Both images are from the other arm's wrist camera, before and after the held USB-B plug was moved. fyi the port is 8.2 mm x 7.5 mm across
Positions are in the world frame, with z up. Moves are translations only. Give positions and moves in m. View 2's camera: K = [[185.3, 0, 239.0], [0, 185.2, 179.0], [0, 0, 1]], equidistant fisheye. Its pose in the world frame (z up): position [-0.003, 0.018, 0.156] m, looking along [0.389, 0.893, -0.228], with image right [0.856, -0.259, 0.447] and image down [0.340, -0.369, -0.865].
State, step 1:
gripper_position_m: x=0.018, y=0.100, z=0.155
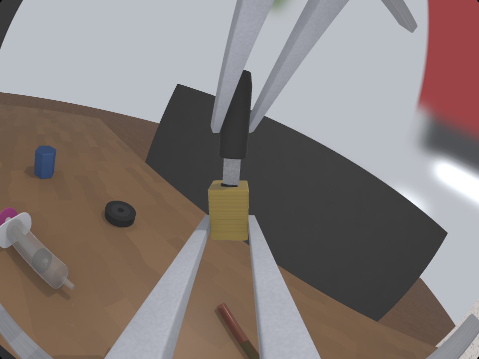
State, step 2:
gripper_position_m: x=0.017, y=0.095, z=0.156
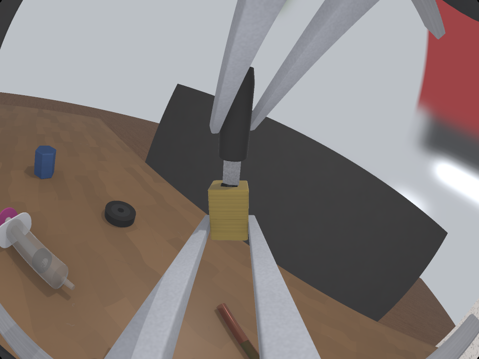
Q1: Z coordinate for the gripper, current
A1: 0.156
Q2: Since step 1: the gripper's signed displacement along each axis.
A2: x=-0.001, y=-0.005, z=0.001
